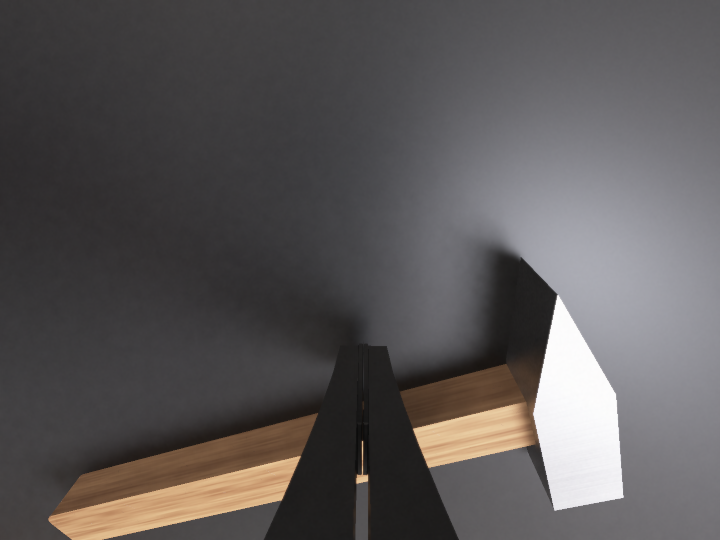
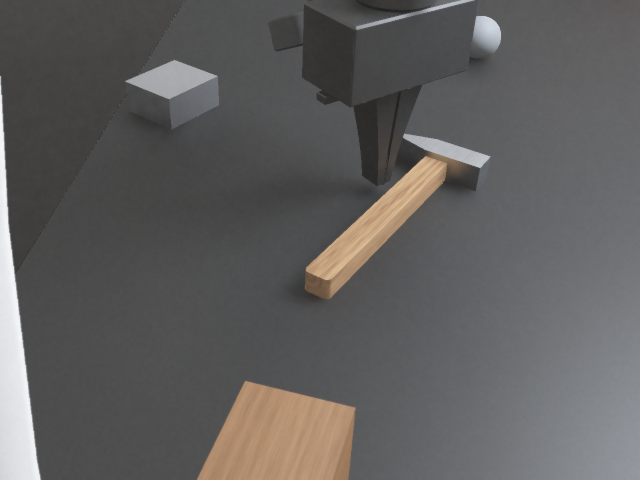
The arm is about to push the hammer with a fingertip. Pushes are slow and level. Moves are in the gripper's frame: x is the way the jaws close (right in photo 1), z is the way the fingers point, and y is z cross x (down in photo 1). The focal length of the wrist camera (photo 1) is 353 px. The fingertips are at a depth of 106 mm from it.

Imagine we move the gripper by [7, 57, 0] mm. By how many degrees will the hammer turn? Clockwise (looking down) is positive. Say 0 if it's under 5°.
-38

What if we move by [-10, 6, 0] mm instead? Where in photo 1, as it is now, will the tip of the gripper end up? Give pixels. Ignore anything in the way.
[330, 380]

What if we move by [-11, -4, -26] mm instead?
[315, 431]
